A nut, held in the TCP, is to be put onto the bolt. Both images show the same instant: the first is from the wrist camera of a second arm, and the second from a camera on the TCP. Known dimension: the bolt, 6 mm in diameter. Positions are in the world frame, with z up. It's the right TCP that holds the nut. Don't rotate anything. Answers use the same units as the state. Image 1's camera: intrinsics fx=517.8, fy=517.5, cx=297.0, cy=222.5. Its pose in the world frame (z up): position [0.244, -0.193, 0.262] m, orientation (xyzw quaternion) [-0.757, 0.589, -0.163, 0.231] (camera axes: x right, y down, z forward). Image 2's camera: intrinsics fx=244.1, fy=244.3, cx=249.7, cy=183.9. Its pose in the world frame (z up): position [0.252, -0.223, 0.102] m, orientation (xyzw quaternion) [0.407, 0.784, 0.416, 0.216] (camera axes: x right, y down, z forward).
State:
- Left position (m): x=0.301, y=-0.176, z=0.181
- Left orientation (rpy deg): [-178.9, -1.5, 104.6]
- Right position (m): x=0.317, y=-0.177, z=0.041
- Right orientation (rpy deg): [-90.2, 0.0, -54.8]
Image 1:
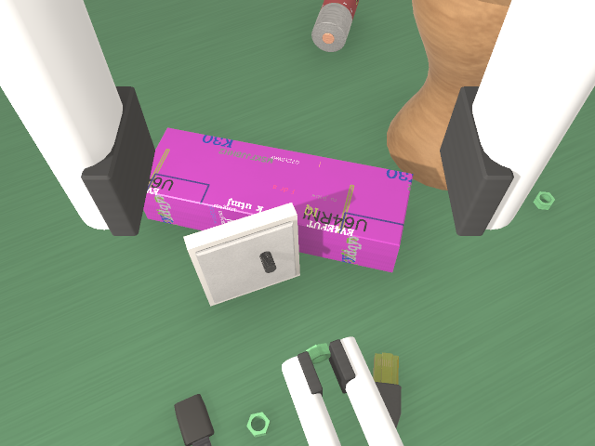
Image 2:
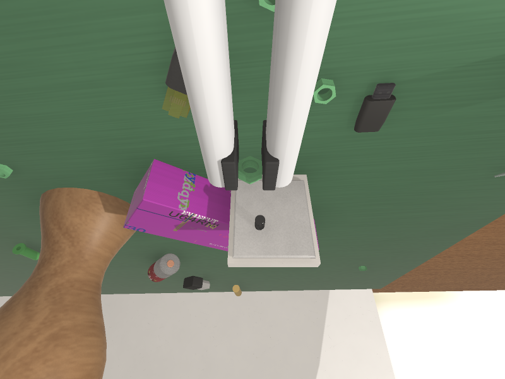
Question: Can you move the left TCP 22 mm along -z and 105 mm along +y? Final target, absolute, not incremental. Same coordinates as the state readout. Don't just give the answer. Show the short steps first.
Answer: Now at x=0.301, y=-0.176, z=0.181
Move by x=0.000, y=0.105, z=-0.022
x: 0.301 + 0.000 = 0.301
y: -0.176 + 0.105 = -0.071
z: 0.181 - 0.022 = 0.159
Answer: x=0.301, y=-0.071, z=0.159
